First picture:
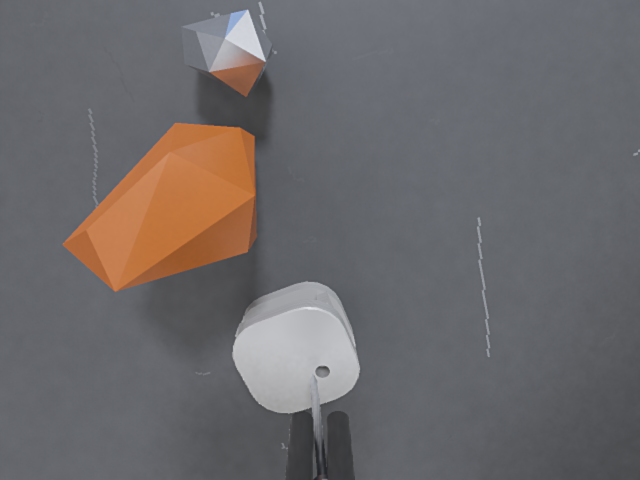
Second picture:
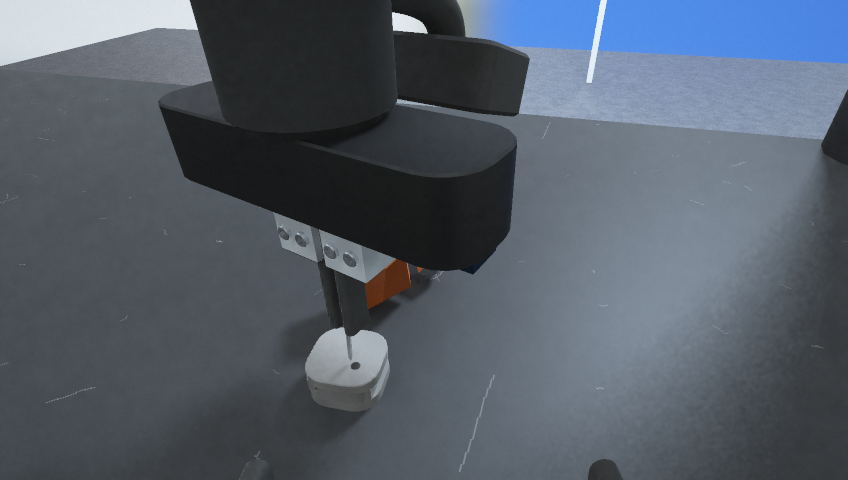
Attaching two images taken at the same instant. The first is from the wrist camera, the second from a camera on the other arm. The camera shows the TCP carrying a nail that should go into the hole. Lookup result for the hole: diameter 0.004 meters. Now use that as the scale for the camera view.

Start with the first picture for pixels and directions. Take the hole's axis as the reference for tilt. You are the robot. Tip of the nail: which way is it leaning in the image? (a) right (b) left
b

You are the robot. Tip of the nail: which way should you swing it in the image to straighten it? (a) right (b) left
a

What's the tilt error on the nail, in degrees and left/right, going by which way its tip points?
3° left

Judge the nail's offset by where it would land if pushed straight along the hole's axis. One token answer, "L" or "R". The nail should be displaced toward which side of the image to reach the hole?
R
